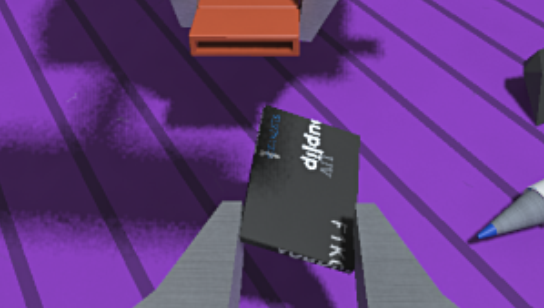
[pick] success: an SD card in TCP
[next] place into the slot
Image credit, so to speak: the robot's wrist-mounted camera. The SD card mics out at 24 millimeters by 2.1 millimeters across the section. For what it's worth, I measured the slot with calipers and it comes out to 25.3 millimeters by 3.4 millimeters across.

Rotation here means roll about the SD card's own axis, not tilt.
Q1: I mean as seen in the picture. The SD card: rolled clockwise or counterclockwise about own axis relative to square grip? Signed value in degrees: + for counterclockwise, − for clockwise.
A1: -20
